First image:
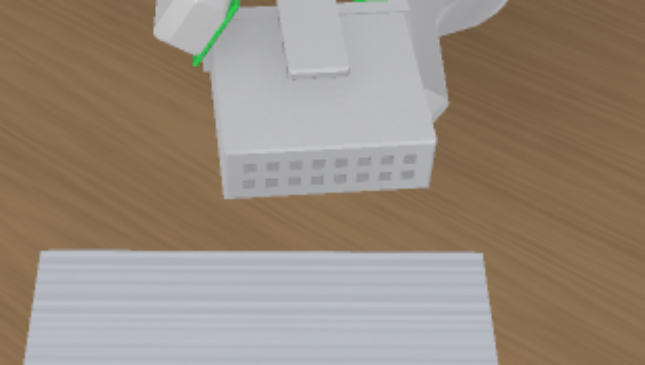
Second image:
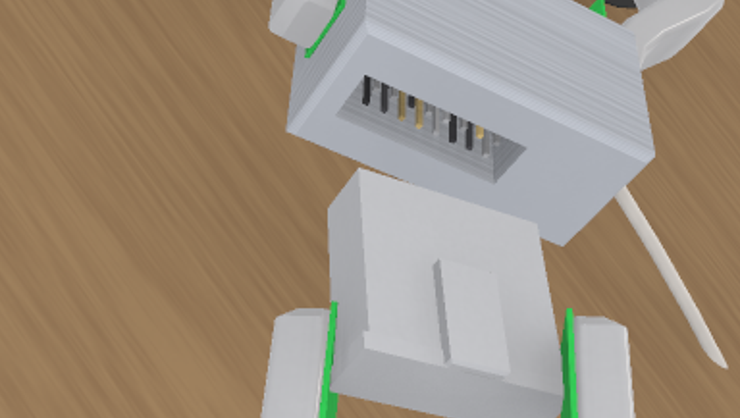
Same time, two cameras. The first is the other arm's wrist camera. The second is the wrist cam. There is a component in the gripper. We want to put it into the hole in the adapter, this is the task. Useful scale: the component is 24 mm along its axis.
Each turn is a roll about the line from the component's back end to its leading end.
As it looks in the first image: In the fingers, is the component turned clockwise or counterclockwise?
counterclockwise
